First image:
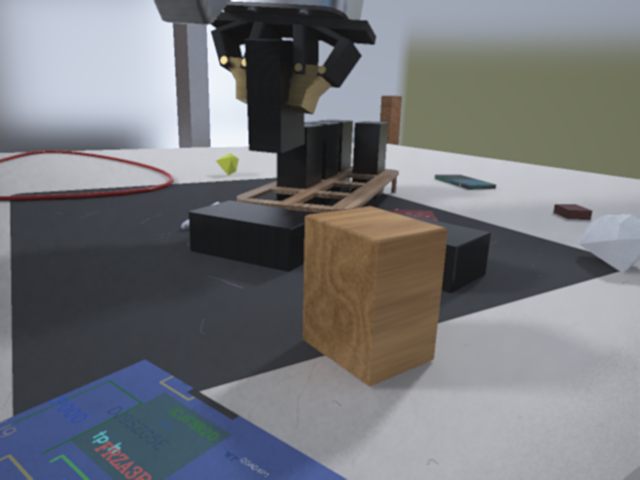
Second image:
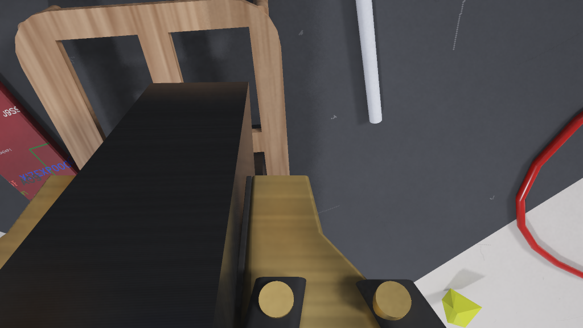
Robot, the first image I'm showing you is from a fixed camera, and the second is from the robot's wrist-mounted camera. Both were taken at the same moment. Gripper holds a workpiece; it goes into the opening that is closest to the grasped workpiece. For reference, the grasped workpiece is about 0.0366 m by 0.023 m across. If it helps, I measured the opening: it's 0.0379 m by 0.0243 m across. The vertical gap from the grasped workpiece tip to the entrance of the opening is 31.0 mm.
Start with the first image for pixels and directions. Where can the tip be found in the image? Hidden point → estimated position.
(277, 147)
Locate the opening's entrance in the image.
(275, 194)
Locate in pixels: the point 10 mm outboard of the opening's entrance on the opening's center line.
(275, 180)
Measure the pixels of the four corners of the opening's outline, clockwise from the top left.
(246, 198), (270, 188), (302, 191), (281, 201)
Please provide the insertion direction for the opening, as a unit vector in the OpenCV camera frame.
[-0.03, 0.96, 0.28]
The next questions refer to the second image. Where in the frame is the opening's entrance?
(219, 87)
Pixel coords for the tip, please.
(210, 147)
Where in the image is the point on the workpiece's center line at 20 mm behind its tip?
(197, 194)
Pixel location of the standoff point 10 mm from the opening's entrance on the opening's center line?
(216, 102)
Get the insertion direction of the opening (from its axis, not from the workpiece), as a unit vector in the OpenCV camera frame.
[-0.07, -0.62, 0.78]
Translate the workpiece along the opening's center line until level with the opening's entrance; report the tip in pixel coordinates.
(220, 93)
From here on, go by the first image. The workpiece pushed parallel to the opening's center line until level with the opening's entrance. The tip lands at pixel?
(277, 194)
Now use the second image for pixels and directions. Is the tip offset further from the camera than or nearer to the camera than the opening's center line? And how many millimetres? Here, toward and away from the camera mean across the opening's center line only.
2.2 mm further
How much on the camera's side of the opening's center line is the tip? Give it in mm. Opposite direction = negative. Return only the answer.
-2.2
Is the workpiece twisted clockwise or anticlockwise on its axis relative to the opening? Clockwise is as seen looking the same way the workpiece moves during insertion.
Clockwise
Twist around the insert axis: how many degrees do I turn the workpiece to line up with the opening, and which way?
3°, counterclockwise
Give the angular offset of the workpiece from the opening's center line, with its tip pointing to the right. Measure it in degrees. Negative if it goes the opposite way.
2
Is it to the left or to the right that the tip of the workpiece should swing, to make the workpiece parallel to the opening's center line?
Left
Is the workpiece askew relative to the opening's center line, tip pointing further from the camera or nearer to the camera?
Further
